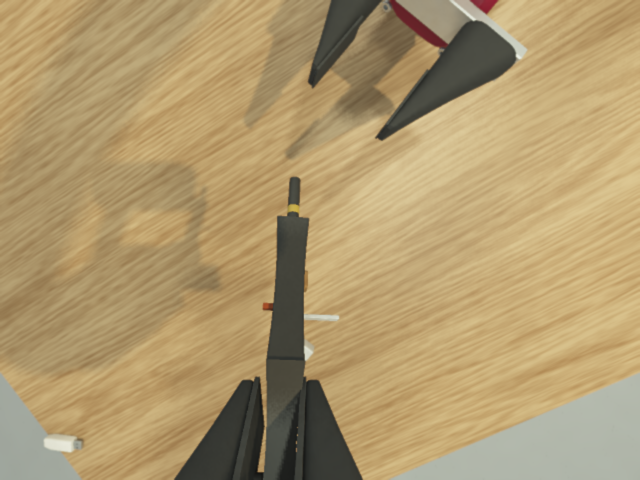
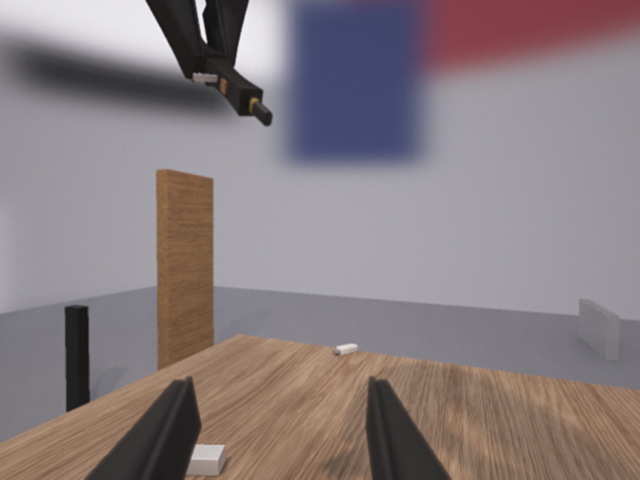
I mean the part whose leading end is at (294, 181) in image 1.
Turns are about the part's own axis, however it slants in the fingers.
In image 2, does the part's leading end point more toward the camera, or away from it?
Toward
